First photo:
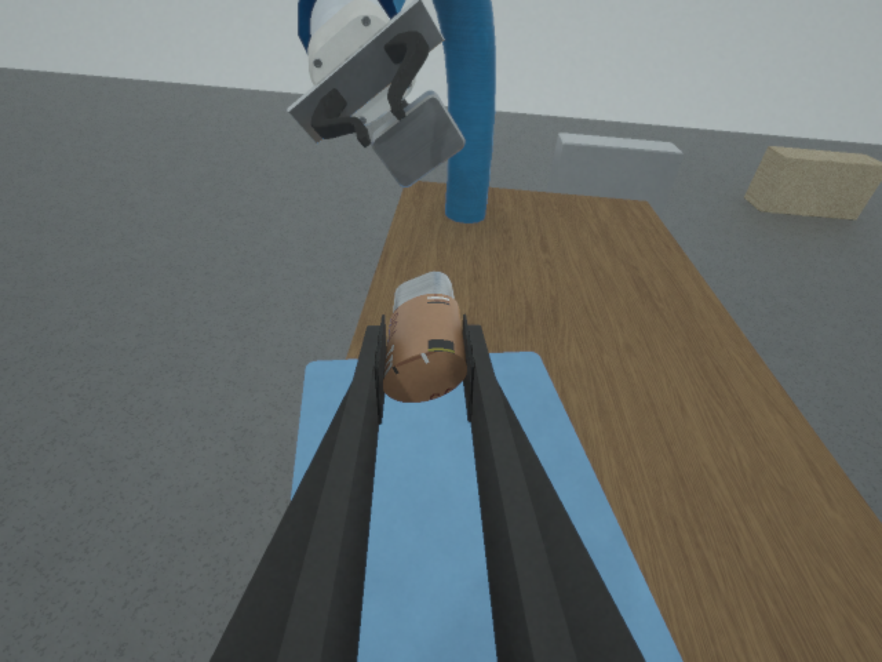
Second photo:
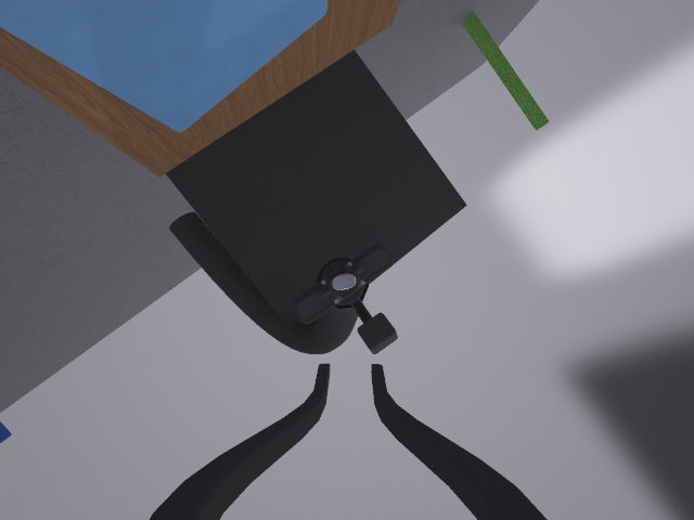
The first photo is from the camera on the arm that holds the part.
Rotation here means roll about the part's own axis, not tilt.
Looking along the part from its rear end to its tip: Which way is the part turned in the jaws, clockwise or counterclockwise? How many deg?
counterclockwise, 24°
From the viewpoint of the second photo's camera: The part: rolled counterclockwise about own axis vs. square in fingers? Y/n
no
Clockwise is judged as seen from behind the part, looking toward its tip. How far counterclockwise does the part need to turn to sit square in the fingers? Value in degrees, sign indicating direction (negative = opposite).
-24
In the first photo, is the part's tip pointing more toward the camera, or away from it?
away
